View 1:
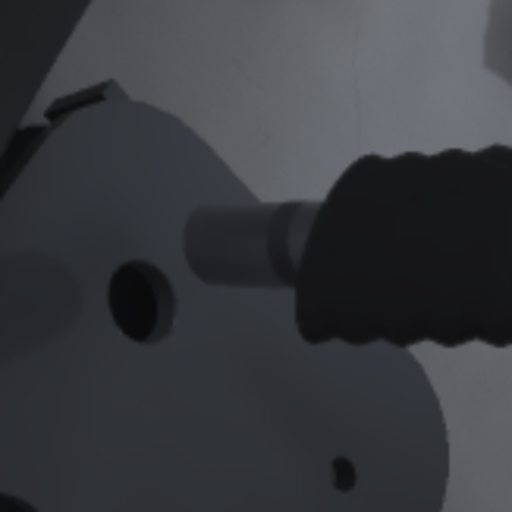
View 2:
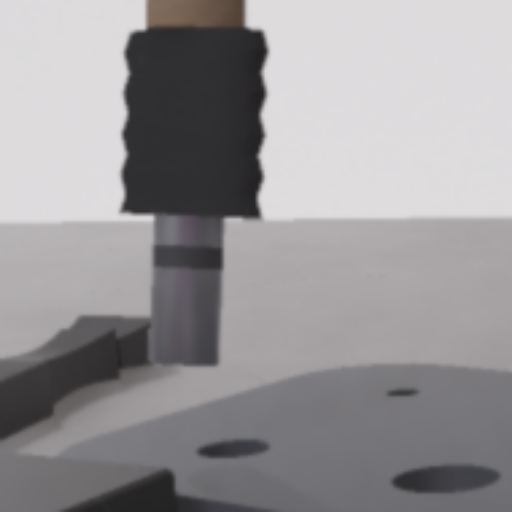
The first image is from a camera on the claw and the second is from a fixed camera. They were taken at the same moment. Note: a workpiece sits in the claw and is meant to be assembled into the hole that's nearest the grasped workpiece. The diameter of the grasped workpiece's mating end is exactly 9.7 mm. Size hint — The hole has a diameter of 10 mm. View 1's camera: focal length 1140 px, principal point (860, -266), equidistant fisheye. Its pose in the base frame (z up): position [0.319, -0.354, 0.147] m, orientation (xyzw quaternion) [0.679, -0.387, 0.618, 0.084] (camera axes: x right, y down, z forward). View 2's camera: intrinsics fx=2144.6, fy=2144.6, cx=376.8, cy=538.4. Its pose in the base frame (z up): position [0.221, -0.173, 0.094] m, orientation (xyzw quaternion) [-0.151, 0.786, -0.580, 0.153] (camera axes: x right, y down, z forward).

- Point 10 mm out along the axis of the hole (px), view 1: (190, 296)
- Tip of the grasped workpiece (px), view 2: (184, 364)
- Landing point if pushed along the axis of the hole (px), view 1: (154, 254)

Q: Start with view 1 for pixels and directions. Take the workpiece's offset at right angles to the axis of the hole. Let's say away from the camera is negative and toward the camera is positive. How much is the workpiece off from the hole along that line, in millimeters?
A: -3 mm

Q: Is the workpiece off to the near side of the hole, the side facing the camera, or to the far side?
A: far

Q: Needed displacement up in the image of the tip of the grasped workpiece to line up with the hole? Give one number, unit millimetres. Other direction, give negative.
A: -6

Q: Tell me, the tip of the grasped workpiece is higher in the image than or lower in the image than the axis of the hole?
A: Higher
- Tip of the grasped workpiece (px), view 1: (210, 244)
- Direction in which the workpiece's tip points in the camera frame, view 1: [-0.97, 0.21, 0.13]
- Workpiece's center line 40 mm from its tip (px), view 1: (504, 239)

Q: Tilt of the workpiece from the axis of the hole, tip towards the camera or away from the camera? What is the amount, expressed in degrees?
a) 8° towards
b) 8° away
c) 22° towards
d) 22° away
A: a

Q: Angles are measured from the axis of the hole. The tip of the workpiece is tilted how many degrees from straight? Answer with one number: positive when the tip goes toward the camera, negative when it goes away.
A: +8°
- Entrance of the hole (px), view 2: (233, 448)
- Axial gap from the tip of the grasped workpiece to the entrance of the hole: 12 mm
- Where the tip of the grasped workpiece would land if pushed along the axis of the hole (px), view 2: (192, 447)
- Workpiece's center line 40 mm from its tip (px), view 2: (194, 69)
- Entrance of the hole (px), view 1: (143, 302)
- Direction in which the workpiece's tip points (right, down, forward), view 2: [-0.05, 0.99, 0.13]

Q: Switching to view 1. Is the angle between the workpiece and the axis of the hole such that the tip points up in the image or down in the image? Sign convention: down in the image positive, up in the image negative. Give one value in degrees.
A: -8

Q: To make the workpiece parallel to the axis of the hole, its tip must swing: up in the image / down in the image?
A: Down

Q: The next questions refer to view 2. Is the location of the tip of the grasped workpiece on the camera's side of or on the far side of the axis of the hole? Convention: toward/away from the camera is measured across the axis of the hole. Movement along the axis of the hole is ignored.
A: Far side

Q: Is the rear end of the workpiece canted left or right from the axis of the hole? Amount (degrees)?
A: Right, 7°

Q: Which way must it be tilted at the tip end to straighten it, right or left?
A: right
